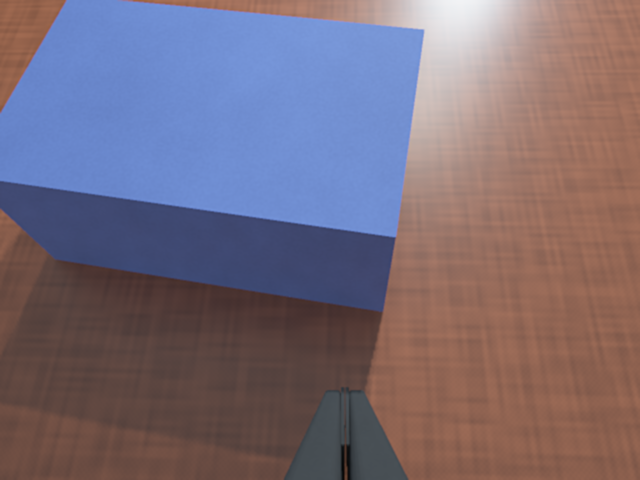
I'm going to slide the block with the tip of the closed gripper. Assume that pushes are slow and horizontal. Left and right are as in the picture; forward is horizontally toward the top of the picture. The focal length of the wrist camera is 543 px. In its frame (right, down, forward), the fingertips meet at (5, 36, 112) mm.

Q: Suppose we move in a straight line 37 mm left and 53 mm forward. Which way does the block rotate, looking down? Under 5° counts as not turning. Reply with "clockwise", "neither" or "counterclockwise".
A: clockwise
